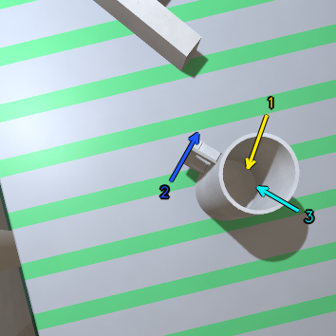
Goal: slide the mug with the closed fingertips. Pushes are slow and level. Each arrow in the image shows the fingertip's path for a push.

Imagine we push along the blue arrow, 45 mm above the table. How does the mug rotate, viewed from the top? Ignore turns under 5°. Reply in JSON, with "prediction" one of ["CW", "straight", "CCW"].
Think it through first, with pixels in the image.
The push goes from (171, 180) to (197, 134).
In the image, it goes mostly up.
The center of mass is at (233, 180). Projected to the push's height, it's at (237, 178).
The push's line passes left of the center of mass.
Pushing up, left of the center of mass, turns it clockwise.
Answer: {"prediction": "CW"}
